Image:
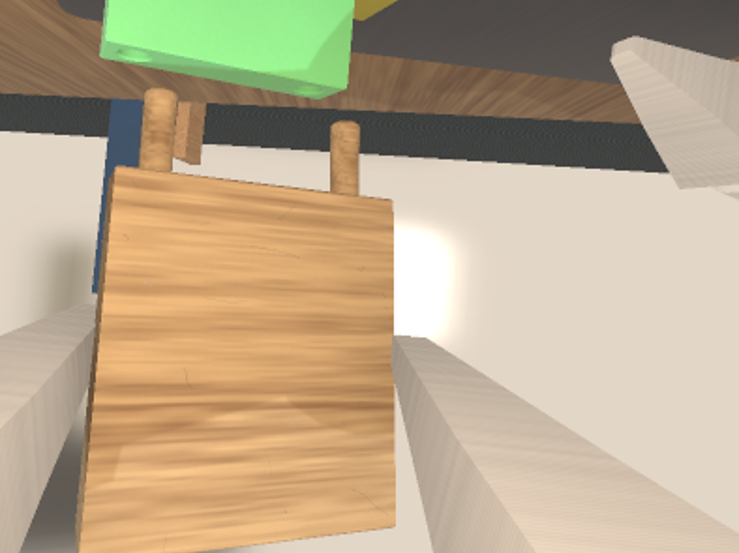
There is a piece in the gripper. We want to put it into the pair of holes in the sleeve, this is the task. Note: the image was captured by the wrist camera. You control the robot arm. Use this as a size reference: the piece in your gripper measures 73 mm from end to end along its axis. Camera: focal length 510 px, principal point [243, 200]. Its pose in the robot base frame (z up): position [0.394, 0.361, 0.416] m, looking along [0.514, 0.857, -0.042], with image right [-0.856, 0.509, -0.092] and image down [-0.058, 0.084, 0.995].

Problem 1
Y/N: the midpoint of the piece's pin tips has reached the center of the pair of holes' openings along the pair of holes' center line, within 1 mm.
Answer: no
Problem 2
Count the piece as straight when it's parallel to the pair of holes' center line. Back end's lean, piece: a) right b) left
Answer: a
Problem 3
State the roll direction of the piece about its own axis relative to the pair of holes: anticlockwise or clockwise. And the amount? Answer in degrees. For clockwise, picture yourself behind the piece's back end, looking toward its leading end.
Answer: anticlockwise, 1°
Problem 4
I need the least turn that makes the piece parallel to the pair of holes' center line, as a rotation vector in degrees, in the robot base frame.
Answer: [-6, 6, 0]
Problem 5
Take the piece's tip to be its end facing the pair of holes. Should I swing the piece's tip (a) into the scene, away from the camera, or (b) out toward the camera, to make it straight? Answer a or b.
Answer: b
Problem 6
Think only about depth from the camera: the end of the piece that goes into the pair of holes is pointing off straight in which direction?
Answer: Away from the camera
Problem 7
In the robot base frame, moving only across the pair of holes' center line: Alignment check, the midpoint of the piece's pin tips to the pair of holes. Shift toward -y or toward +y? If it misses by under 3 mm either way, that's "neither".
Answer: neither
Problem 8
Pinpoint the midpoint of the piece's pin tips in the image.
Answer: [259, 109]
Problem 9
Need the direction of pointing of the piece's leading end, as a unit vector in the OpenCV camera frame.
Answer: [0.05, -0.98, 0.18]
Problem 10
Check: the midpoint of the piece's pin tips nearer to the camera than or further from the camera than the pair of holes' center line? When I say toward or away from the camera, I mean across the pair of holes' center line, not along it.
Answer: nearer
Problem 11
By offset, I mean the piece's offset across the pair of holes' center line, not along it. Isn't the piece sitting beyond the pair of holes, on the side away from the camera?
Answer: No
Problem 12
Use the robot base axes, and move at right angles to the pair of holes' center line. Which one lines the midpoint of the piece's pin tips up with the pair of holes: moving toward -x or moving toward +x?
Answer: +x
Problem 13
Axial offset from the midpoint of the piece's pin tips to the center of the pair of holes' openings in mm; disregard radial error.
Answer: 8.1 mm
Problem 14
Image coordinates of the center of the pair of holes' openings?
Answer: [226, 74]
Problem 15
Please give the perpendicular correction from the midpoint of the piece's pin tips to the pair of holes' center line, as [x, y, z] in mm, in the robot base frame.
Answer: [9.6, 2.0, 0.0]
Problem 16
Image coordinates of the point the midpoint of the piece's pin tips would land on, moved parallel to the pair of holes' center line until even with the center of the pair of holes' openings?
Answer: [262, 67]
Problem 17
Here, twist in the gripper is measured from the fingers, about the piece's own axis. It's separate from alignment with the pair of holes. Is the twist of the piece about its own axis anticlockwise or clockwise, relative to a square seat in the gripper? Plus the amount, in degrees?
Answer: clockwise, 21°
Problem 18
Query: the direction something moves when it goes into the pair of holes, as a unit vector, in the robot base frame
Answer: [0.00, 0.00, -1.00]
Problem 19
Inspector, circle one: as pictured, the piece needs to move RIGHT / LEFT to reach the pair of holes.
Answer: Left
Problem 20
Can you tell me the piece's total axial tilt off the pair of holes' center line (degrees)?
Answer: 8°
